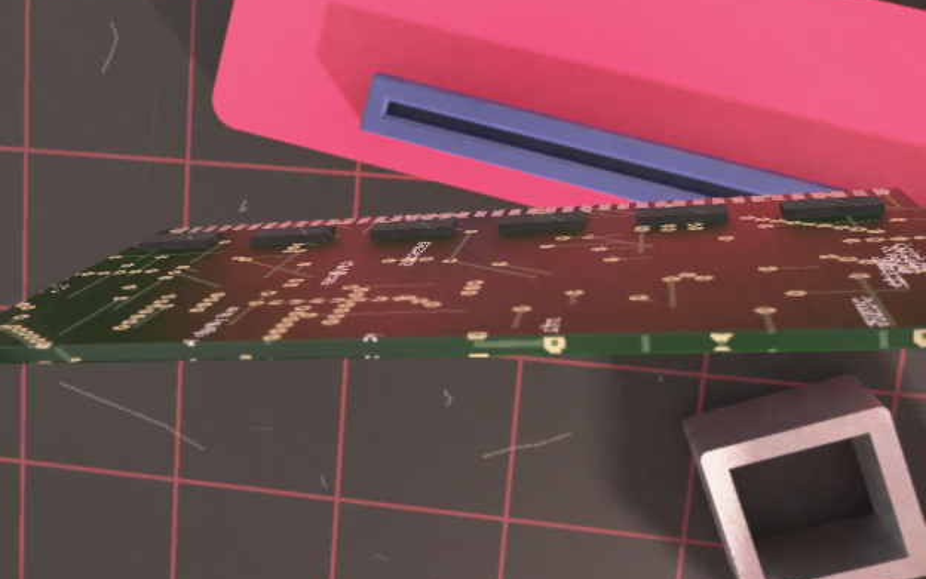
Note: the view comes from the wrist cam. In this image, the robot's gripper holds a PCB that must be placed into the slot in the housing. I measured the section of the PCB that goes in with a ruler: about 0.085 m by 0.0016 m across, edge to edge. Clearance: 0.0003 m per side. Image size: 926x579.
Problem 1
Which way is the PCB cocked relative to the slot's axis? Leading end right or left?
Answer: right
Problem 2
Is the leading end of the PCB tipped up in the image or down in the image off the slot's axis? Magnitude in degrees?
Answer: down, 0.4 deg
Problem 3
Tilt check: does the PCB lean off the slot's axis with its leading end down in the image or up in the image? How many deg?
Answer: down, 0.4 deg
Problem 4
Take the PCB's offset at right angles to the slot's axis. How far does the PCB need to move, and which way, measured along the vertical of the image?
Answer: 1 mm toward the bottom
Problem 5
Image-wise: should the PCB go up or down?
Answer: Down
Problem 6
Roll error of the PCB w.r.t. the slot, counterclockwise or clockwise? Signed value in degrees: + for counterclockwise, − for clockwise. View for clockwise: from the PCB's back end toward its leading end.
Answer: +20.1
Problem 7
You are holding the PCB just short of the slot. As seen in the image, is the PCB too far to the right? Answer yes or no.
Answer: No
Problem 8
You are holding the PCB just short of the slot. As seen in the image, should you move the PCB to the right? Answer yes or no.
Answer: Yes
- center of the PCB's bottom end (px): [496, 216]
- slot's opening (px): [669, 180]
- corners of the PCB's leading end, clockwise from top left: [180, 227], [877, 188], [877, 203], [181, 239]
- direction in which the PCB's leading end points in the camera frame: [0.33, -0.17, 0.93]
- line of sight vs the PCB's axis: 12.2 deg
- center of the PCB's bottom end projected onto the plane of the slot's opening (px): [488, 165]
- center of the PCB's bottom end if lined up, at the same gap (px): [727, 237]
